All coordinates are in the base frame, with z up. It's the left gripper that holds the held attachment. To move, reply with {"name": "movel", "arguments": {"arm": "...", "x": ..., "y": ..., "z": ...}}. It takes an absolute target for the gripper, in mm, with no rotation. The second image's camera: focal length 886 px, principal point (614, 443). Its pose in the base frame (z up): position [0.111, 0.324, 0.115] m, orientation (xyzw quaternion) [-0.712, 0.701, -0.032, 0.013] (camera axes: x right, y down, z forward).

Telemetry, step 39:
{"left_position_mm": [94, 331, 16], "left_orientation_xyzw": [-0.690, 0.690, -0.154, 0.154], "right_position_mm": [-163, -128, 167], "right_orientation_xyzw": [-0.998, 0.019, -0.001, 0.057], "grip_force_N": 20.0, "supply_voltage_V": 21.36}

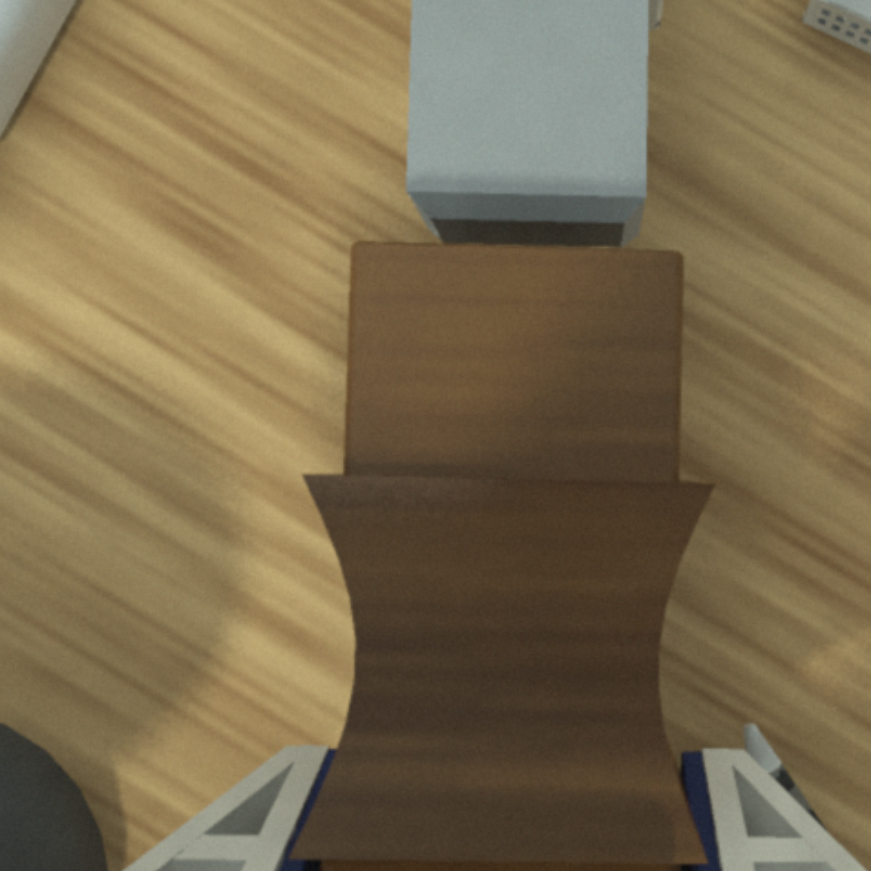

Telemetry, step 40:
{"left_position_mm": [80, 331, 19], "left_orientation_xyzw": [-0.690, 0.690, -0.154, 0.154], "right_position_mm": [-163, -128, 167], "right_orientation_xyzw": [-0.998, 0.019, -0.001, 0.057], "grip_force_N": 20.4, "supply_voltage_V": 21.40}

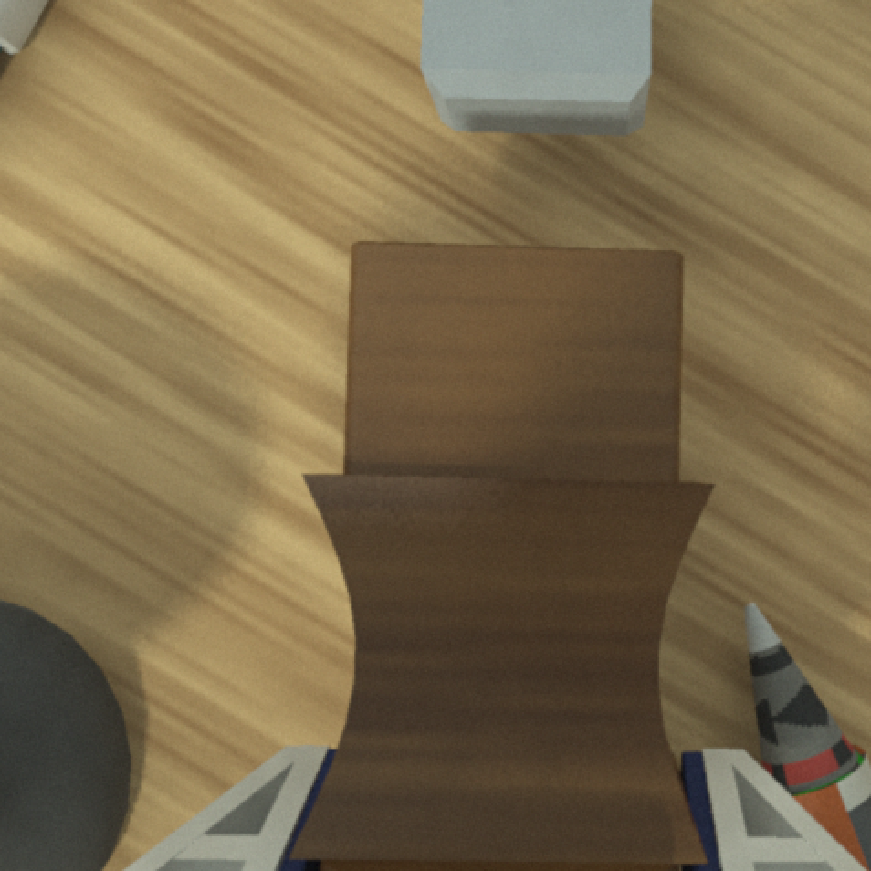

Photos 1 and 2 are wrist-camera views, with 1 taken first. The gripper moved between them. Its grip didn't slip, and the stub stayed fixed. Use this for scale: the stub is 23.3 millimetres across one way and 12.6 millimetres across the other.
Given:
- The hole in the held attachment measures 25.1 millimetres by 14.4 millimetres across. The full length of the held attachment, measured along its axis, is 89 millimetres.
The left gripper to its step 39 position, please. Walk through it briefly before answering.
Now at [80, 331, 19]
Move by [14, 0, -3]
x: 80 + 14 = 94
y: 331 + 0 = 331
z: 19 - 3 = 16
Final answer: {"name": "movel", "arguments": {"arm": "left", "x": 94, "y": 331, "z": 16}}
